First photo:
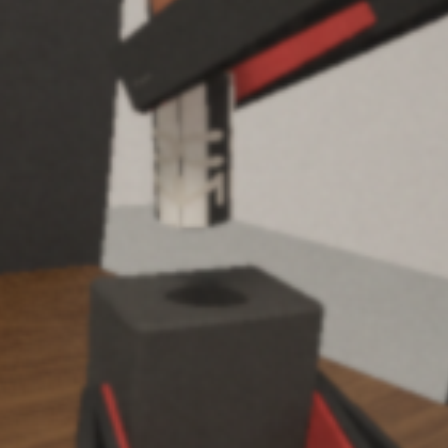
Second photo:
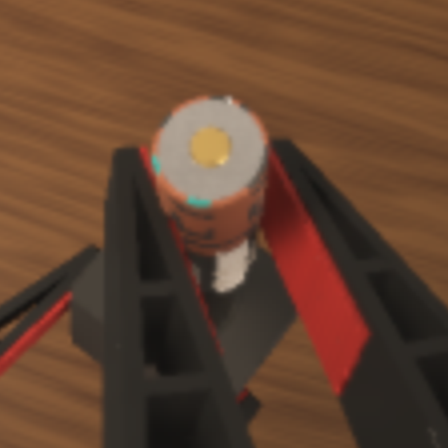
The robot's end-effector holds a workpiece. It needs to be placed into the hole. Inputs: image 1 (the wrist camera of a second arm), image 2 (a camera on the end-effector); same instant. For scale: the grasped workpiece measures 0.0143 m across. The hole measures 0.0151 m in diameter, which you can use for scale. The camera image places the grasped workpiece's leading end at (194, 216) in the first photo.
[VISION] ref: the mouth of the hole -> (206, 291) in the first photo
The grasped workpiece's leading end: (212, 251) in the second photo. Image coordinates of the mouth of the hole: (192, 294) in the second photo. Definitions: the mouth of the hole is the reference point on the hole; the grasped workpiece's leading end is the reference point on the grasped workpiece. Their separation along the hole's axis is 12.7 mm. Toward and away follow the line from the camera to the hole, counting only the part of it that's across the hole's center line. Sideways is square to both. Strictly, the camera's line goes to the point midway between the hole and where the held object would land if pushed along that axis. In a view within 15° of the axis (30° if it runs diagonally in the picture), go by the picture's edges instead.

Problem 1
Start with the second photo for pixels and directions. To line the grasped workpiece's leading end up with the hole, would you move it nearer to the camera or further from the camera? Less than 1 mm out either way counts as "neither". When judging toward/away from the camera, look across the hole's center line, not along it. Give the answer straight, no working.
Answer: nearer

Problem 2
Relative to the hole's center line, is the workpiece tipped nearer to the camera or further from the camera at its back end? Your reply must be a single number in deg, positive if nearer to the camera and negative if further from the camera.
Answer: 4

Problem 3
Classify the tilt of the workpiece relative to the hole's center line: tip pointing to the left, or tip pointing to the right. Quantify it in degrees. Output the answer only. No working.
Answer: 6° right

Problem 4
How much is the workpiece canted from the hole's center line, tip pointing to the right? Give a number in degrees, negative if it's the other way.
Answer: 6

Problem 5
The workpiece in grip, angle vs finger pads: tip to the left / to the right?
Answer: right
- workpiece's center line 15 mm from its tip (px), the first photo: (193, 134)
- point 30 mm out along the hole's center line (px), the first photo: (213, 122)
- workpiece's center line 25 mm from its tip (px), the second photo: (212, 208)
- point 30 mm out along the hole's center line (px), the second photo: (213, 248)
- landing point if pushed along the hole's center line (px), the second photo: (204, 270)
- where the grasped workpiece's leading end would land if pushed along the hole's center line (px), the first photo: (191, 284)
